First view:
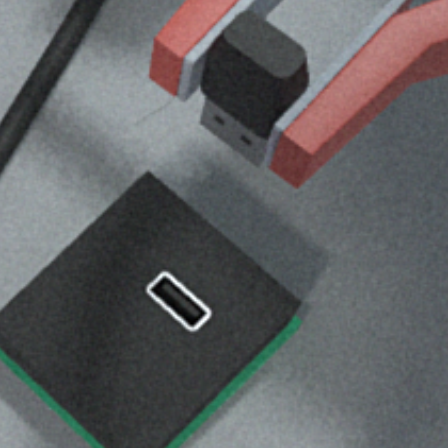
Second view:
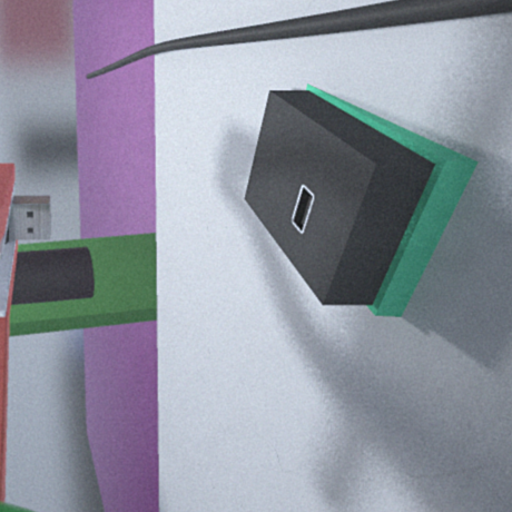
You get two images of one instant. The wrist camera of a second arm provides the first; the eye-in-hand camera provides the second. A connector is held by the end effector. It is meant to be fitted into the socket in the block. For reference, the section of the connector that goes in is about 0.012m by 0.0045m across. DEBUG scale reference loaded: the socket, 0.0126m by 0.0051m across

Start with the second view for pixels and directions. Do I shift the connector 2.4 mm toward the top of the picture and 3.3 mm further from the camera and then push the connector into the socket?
No. Twist the connector 3° clockwise, as seen from its back end. Then make that move, and slide it straight in.
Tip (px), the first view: [236, 136]
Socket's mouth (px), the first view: [178, 301]
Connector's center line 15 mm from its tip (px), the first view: [250, 92]
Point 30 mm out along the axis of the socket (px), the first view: [192, 250]
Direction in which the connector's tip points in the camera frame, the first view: [0.07, 0.33, 0.94]
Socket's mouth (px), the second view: [302, 209]
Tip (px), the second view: [50, 217]
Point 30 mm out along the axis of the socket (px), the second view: [199, 209]
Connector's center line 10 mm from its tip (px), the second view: [15, 217]
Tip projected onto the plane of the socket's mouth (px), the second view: [310, 217]
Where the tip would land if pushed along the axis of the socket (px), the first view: [191, 288]
